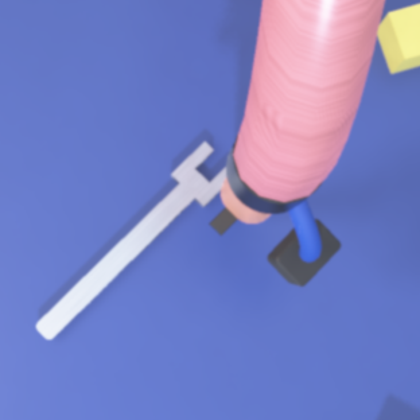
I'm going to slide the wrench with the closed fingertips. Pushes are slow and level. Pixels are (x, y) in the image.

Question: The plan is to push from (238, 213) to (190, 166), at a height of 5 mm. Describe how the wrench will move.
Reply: It slides, and turns counterclockwise by about 15° (seen from above).
